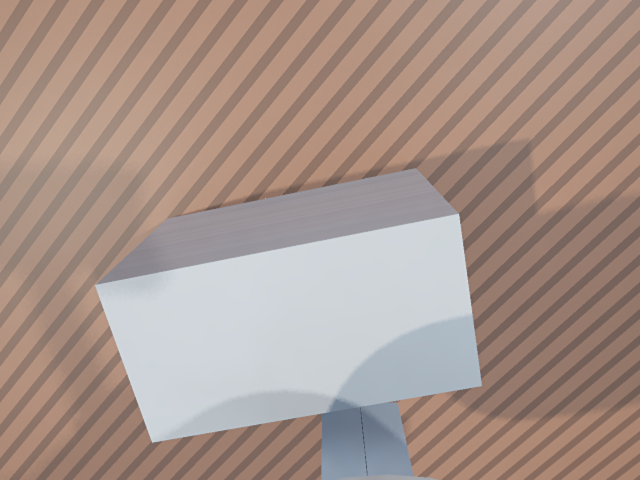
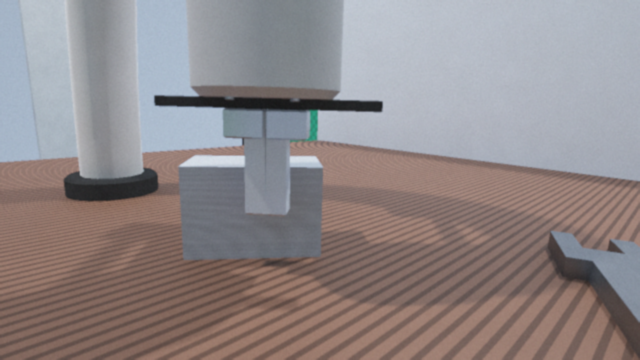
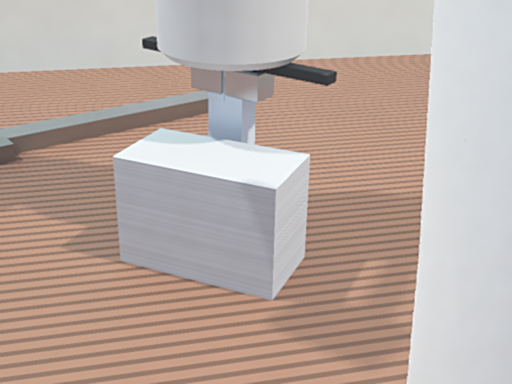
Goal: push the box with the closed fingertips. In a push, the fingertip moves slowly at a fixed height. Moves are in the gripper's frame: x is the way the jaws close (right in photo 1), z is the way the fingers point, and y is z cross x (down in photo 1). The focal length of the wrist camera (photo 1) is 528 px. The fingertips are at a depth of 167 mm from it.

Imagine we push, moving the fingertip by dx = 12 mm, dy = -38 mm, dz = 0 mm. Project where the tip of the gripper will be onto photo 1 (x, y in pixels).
(400, 306)

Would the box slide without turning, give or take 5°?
No
